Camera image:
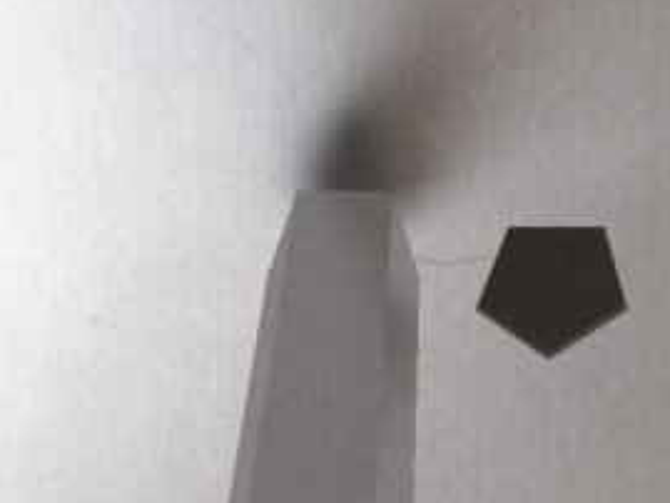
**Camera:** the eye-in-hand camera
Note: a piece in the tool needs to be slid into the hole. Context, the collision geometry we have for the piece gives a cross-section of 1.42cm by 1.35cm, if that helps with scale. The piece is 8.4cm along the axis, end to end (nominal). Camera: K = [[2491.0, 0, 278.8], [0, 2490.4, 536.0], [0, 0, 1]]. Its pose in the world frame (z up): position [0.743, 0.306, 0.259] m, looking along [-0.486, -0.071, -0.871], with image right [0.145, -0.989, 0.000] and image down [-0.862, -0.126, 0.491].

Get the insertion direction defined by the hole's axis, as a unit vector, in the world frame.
[0.00, 0.00, -1.00]
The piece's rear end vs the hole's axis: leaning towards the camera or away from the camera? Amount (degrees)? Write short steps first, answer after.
If it were straight, the piece would be seen about 23° from end-on
It's seen about 21° from end-on
Its rear end leans 23 - 21 = 2° towards the camera, so its tip points away from the camera
Final answer: towards, 2°
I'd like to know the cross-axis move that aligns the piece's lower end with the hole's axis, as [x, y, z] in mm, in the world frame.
[-5.0, -21.7, 0.0]
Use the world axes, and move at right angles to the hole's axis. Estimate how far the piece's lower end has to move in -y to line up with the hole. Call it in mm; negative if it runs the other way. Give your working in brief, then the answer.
Move right ≈ 19.1 mm, along [0.31, -0.95, 0.00]
Move away from the camera ≈ 11.5 mm, along [-0.95, -0.31, 0.00]
y: 19.1 × -0.95 + 11.5 × -0.31 = -21.7 mm
Final answer: 21.7
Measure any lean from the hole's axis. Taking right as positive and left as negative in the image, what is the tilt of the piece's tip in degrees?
3°
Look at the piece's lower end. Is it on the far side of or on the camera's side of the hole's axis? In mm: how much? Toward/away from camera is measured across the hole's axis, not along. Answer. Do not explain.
camera's side, 11.5 mm
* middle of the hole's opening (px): (552, 287)
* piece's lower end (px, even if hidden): (344, 249)
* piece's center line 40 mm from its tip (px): (325, 431)
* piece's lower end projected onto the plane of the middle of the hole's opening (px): (341, 210)
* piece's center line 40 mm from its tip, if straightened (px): (355, 446)
